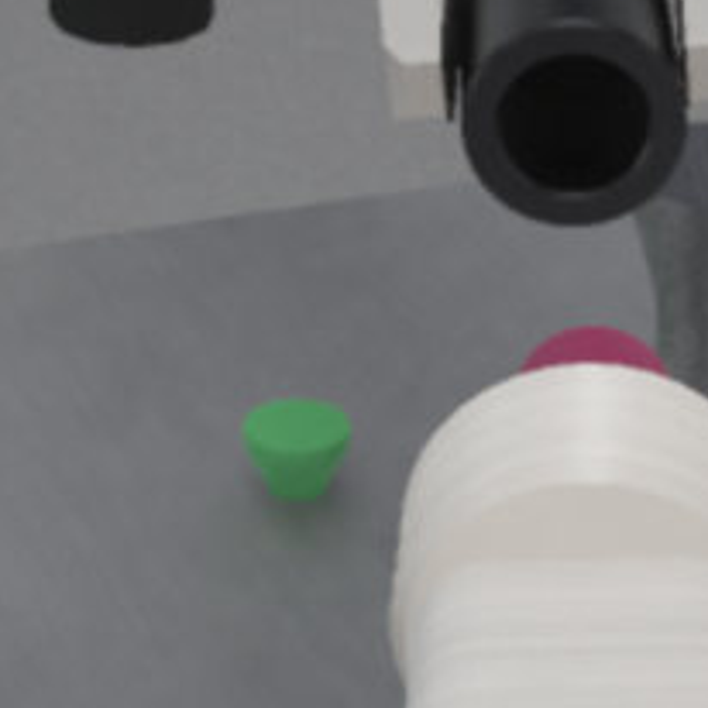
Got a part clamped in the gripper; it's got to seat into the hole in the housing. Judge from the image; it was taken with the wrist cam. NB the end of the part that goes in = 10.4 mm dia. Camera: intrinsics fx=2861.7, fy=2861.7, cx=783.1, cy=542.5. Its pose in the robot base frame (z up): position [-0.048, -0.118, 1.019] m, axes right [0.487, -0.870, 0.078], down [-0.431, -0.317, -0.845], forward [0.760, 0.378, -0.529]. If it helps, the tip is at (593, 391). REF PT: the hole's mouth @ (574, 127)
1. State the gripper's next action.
Swing the part's back end 3° right, pivoting on its tip. Move the part 1 mm closer to the camera. Then guide it straight in.
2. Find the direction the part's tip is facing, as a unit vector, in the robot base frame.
[0.85, 0.53, -0.01]
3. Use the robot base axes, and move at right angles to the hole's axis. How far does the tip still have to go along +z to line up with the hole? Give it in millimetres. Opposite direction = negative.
1
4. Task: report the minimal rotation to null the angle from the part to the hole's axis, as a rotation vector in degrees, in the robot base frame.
[1, -1, 3]
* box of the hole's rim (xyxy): [499, 58, 648, 195]
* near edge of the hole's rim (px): (569, 58)
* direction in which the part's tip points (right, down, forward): [-0.05, -0.52, 0.85]
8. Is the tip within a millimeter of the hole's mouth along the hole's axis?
no
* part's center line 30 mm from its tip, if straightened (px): (613, 647)
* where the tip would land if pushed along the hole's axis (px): (574, 144)
